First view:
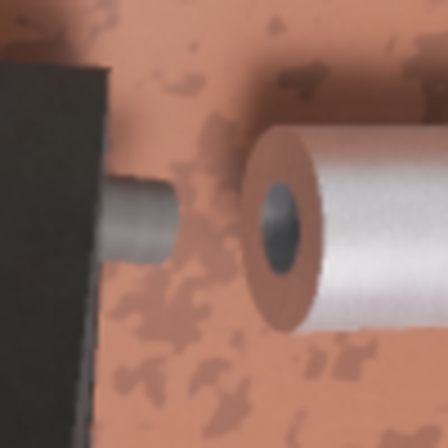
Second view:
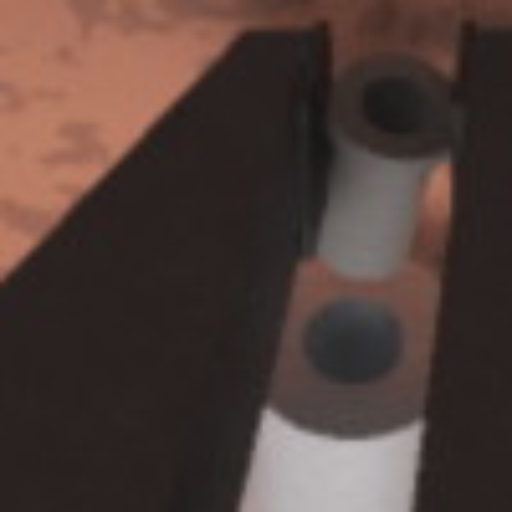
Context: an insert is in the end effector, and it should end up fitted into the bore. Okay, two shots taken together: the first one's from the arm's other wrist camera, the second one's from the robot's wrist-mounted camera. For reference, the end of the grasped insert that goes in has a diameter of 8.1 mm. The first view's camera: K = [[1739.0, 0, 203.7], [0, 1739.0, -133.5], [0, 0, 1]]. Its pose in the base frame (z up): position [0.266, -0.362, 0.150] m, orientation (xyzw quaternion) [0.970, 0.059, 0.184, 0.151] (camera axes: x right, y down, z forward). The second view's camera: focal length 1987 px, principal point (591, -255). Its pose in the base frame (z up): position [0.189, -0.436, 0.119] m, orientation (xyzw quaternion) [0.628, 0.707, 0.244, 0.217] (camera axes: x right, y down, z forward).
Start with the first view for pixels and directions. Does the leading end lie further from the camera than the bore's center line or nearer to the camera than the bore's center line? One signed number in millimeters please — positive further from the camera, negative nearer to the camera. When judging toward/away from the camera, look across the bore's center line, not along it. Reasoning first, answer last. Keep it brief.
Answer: The first view: leading end at (160, 222), bore at (279, 228)
The second view: leading end at (361, 239), bore at (354, 339)
Let g be the gap along the axis, d the offset away from the first view's camera, and s the offset downward in the first view
s ≈ -0.8 mm
In the first view it looks 11.2 mm out along the axis: 0.91 g + 0.42 d = 11.2
In the second view it looks 0.0 mm across the axis (right is positive): -0.47 d - 0.88 s = 0.0
Solving: g = 11.6 mm, d = 1.5 mm
Answer: 1.5
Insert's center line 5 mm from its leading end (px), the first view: (112, 217)
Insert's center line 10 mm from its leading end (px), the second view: (382, 163)
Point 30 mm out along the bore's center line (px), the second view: (371, 108)
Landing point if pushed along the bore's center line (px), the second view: (355, 322)
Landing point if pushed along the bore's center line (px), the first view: (272, 219)
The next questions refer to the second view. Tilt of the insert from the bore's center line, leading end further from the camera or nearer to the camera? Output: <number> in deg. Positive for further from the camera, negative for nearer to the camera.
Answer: 0
